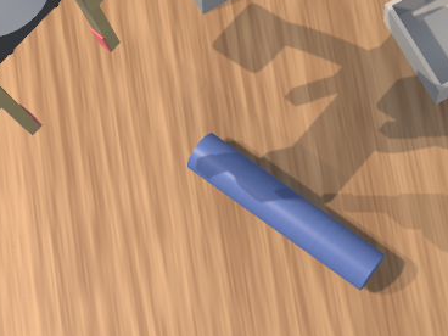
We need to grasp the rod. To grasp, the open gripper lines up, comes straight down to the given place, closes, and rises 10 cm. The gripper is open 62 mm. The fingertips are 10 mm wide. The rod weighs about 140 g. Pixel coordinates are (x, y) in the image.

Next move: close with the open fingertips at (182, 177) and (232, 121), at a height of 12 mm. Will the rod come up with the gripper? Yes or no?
Yes
